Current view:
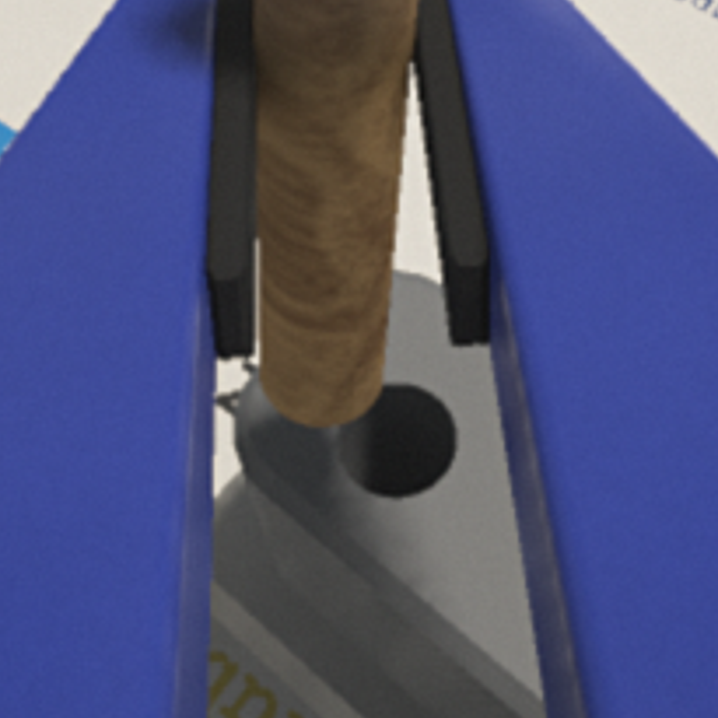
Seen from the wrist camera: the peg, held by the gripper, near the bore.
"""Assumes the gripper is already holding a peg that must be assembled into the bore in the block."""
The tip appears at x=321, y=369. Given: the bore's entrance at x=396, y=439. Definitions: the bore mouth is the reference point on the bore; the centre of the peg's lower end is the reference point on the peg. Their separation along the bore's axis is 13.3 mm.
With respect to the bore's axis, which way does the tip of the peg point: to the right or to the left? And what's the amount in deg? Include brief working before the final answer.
Tip at x=321, y=369
30 mm back along its center line: x=330, y=129
If it were straight, that would be at x=271, y=157
The difference has a component of 63.2 px to the right
At about 15.27 px/mm, that's 63.2 / 15.27 = 4.1 mm
Its back end leans asin(4.1 / 30) = 8° that way, so its tip points to the left
Answer: left, 8 degrees
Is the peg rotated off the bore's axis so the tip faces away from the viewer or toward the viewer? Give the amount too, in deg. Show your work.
Tip at x=321, y=369
30 mm back along its center line: x=330, y=129
If it were straight, that would be at x=271, y=157
The difference has a component of 18.1 px away from the viewer
At about 12.59 px/mm, that's 18.1 / 12.59 = 1.4 mm
Its back end leans asin(1.4 / 30) = 3° that way, so its tip points toward the viewer
Answer: toward, 3 degrees
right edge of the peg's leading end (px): x=382, y=361
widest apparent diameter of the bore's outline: 121 px
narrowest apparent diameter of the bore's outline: 115 px
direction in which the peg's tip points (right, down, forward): [-0.01, 0.71, 0.71]
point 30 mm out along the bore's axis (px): x=365, y=257
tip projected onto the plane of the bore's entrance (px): x=337, y=442
